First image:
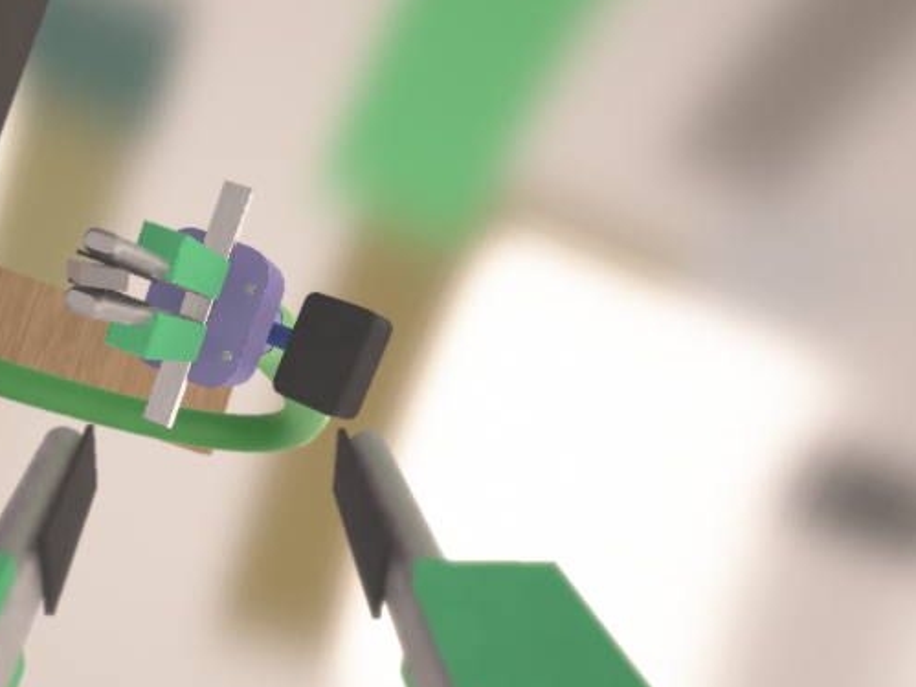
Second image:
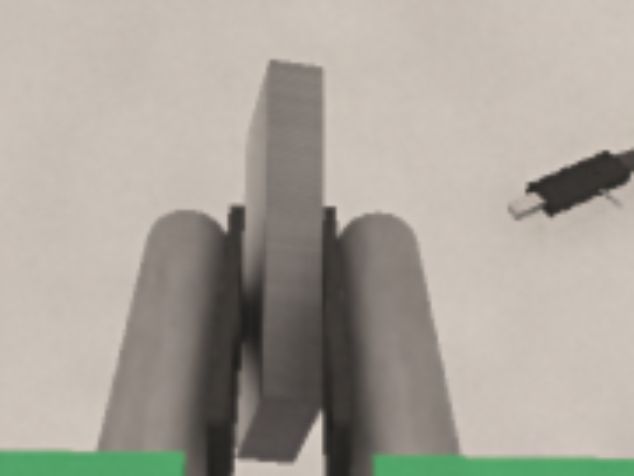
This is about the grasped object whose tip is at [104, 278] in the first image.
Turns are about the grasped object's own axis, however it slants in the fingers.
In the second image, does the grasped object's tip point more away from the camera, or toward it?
away
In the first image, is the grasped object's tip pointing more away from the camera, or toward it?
toward
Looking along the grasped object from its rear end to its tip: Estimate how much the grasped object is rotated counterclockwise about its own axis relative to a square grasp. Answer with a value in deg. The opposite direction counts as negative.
-11.0
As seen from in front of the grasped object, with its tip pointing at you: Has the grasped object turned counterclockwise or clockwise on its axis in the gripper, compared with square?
counterclockwise
